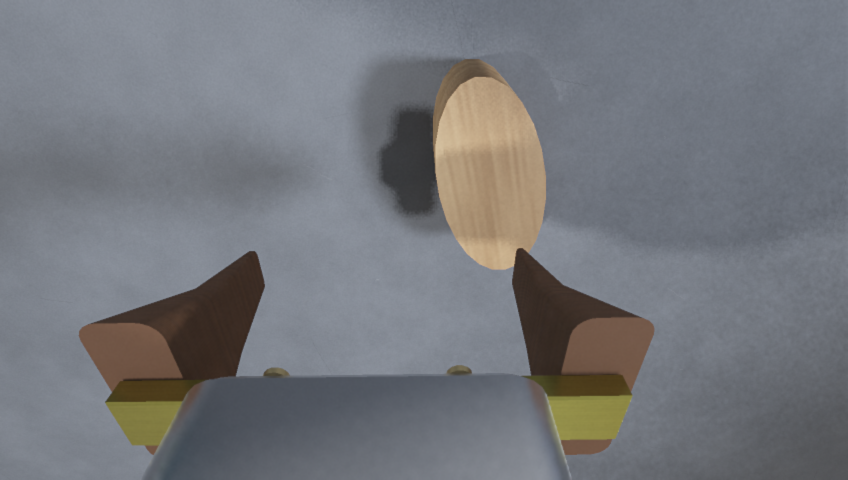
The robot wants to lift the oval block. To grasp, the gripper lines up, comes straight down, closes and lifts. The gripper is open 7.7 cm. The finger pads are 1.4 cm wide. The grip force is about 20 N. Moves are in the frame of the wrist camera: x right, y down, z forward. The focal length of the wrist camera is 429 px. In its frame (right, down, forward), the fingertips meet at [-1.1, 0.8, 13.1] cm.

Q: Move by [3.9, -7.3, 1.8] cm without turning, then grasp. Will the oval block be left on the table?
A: Yes.
